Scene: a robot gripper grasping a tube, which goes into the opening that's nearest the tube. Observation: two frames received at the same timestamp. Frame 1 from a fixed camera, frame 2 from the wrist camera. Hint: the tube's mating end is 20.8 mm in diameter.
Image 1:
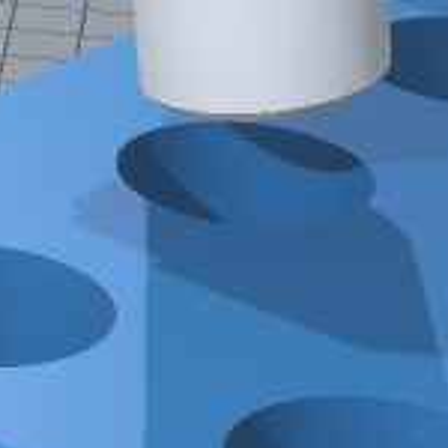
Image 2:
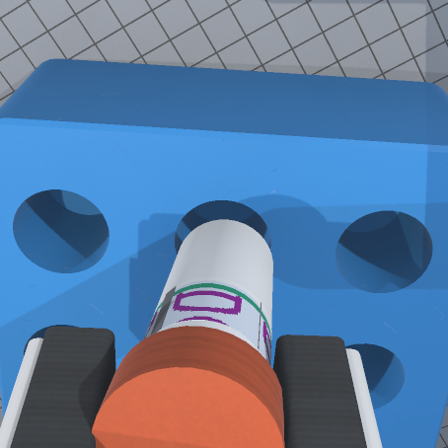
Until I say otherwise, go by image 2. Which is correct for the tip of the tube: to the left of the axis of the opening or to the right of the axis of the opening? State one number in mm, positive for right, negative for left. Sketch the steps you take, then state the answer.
Tip at (225, 263), opening at (222, 243)
Gap along the axis ≈ 8.1 mm
Pushed straight in, it lands at (226, 244)
Its miss has a component of 3.5 px right
Scale that way ≈ 4.41 px/mm
Offset = 3.5 / 4.41 = 0.8 mm
Final answer: 0.8
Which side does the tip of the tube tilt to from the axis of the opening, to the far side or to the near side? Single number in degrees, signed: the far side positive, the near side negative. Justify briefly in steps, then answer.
If it were straight, the tube would be seen about 32° from end-on
It's seen about 22° from end-on
Its rear end leans 32 - 22 = 10° to the near side, so its tip points to the far side
Final answer: 10
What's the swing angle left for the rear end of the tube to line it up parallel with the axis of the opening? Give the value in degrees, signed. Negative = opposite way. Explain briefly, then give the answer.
Tip at (225, 263)
50 mm back along its center line: (199, 390)
If it were straight, that would be at (218, 441)
The difference has a component of 21.0 px left
At about 6.68 px/mm, that's 21.0 / 6.68 = 3.1 mm
Its rear end leans asin(3.1 / 50) = 4° that way, so its tip points right
Final answer: -4
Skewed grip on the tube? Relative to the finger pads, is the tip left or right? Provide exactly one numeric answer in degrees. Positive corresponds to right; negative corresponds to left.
6
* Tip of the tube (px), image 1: (265, 81)
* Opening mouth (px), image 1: (245, 172)
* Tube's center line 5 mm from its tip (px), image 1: (261, 23)
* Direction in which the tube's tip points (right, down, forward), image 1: [0.14, 0.87, 0.47]
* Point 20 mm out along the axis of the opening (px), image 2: (220, 294)
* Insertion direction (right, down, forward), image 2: [0.03, -0.43, 0.90]
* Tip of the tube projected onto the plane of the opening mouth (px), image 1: (254, 171)
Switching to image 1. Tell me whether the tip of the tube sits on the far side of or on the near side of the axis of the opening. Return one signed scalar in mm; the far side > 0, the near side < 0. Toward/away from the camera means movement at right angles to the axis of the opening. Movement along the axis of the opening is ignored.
0.5
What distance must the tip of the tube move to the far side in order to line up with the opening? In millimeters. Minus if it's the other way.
-0.5
